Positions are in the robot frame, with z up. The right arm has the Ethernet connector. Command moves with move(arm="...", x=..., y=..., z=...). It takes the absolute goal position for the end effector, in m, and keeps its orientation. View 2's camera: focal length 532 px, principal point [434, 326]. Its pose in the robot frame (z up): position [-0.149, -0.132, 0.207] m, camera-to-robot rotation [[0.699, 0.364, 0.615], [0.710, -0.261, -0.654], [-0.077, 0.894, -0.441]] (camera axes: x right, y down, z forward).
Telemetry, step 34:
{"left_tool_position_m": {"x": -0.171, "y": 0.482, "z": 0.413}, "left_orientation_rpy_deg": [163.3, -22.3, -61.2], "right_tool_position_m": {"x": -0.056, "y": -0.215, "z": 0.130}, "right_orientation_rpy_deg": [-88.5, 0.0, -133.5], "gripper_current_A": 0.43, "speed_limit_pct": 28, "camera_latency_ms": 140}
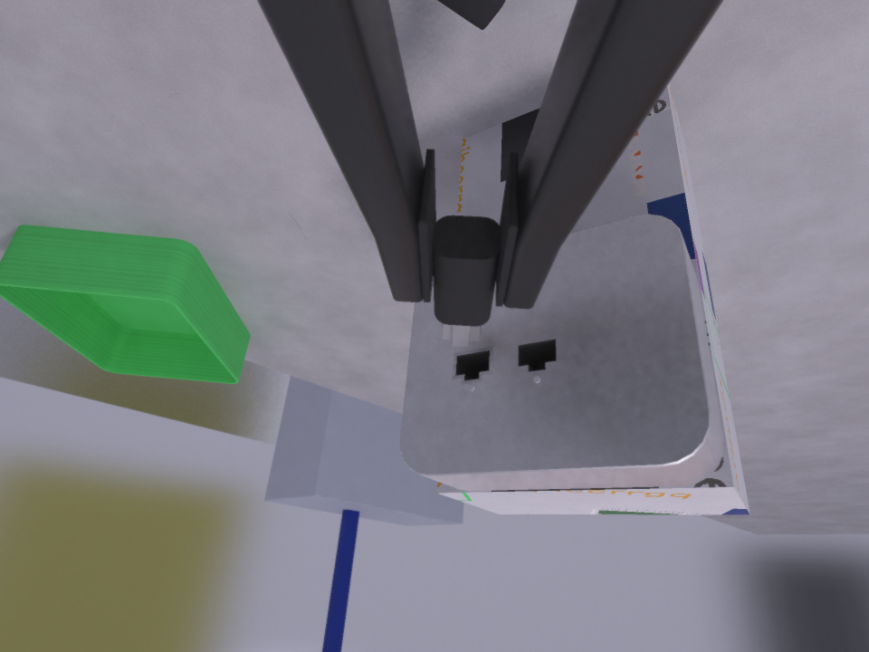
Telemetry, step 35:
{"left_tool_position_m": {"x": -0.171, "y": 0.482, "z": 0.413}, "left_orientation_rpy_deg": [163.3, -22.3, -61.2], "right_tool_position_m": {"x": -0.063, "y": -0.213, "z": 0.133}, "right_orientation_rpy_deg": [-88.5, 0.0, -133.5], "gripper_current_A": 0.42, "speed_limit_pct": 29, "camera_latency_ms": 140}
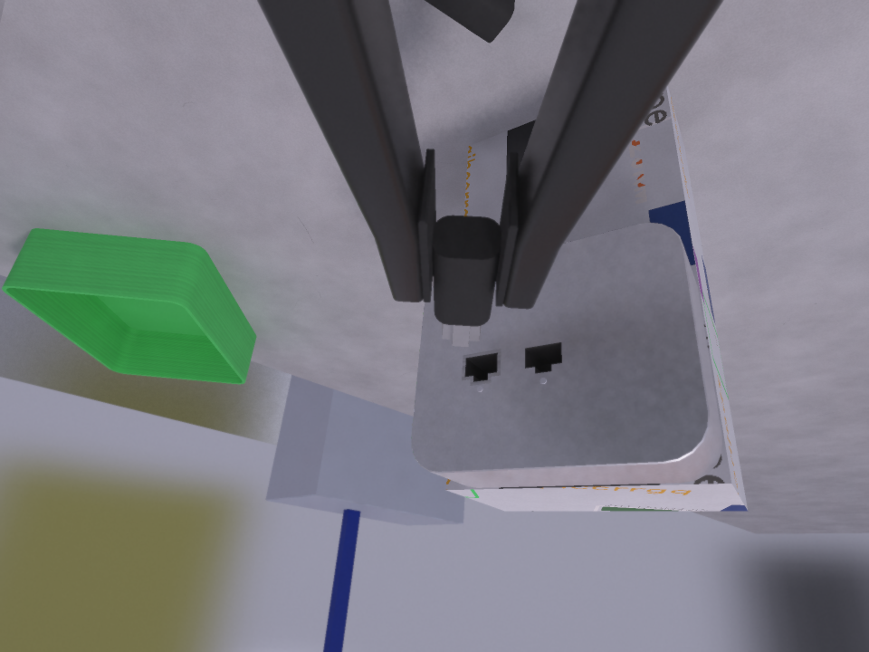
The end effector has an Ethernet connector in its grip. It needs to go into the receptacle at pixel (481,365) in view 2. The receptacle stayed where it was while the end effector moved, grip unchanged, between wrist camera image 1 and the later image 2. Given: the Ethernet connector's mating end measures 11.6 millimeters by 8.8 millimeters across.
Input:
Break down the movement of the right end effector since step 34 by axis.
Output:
{"x": -0.007, "y": 0.002, "z": 0.003}

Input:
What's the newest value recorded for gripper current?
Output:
0.42 A

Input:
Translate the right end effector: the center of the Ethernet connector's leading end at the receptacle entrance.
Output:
move(arm="right", x=-0.049, y=-0.216, z=0.139)
